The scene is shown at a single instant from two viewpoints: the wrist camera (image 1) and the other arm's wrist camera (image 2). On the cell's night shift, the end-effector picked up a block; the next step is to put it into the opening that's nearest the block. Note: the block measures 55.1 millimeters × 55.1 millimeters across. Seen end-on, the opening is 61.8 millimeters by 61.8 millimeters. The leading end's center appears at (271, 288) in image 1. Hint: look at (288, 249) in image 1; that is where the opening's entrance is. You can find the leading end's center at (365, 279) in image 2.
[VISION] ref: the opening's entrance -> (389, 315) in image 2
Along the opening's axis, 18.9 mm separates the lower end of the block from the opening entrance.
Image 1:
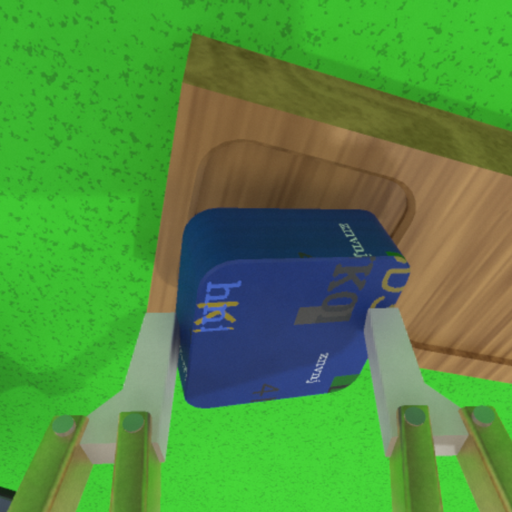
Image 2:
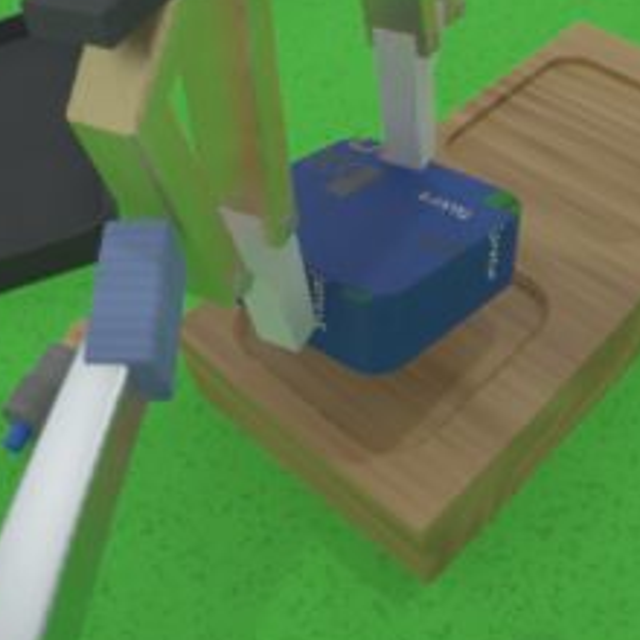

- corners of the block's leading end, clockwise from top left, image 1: (186, 207), (383, 210), (328, 342), (172, 356)
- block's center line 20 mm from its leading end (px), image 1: (292, 338)
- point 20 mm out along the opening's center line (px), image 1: (291, 294)
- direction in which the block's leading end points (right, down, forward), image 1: [-0.29, -0.73, 0.62]
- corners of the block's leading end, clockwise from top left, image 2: (204, 284), (356, 201), (522, 275), (378, 385)
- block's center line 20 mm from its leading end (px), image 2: (366, 205)
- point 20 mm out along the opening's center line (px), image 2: (382, 261)
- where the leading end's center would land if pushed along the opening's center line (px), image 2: (373, 329)
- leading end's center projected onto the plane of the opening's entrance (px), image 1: (270, 245)
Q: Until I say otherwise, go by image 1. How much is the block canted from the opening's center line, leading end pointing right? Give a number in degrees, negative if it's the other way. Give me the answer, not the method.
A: -16
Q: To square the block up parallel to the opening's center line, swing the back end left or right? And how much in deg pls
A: left, 16°
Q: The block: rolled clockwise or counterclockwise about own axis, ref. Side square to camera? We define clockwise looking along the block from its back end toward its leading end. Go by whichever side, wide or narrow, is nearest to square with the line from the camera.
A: clockwise
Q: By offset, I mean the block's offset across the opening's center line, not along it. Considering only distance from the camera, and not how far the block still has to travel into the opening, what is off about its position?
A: It is too close to the camera
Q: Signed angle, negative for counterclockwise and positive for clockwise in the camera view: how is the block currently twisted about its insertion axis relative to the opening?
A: -4°
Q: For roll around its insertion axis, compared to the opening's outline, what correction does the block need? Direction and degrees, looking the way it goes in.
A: Clockwise 4°
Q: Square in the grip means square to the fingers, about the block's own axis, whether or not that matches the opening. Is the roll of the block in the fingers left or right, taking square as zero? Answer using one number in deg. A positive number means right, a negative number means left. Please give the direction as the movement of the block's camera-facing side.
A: 13
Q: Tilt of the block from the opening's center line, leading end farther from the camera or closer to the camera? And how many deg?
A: 0°
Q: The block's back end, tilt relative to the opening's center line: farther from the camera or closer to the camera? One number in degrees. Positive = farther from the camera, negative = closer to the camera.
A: 0
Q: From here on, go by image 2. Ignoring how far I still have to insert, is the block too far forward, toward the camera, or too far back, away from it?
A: It's too far forward.
